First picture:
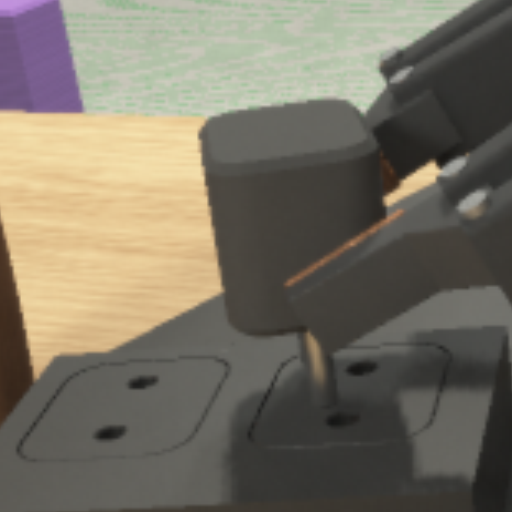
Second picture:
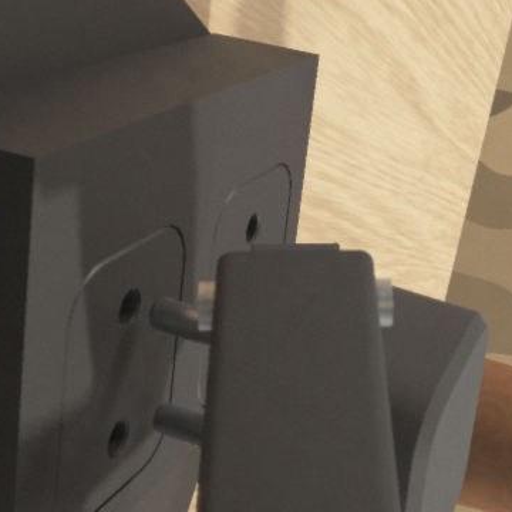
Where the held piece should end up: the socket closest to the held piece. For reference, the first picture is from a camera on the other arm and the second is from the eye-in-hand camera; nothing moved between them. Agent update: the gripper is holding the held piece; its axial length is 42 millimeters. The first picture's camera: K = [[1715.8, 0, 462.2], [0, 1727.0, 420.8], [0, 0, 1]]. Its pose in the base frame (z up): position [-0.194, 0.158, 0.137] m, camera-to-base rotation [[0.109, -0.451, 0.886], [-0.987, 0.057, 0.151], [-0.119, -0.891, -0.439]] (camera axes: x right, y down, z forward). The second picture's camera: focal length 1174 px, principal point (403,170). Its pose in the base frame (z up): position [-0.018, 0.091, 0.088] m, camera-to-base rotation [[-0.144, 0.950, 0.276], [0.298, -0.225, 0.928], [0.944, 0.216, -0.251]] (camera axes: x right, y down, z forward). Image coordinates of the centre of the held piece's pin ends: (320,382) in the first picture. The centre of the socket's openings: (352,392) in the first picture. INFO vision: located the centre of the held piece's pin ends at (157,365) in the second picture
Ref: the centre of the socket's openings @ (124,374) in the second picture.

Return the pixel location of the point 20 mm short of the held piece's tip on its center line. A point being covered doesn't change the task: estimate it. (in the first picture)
(303,266)
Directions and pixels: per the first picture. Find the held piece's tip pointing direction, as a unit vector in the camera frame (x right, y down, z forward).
[0.10, 0.91, 0.40]
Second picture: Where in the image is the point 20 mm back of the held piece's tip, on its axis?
(290,411)
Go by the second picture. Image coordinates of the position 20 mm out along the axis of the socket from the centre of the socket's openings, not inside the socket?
(261,414)
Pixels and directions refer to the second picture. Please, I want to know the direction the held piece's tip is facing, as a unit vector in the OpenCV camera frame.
[-0.93, -0.26, 0.25]
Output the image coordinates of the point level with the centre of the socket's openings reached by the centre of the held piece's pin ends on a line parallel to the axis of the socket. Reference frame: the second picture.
(143,361)
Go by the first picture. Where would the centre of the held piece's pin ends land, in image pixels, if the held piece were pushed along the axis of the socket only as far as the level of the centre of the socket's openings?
(321,394)
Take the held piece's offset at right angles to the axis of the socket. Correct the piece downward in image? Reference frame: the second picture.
Yes
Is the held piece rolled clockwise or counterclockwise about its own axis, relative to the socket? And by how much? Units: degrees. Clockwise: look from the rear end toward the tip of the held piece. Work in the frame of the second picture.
16 deg counterclockwise
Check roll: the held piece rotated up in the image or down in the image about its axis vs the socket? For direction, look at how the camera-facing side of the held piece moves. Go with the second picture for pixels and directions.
down
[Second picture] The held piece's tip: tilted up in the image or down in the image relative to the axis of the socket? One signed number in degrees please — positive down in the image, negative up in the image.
-3
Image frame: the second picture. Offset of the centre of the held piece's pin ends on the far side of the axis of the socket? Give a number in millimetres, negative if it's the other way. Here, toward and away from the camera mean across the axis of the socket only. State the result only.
5
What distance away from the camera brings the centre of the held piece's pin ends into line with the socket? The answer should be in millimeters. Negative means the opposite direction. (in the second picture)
-5
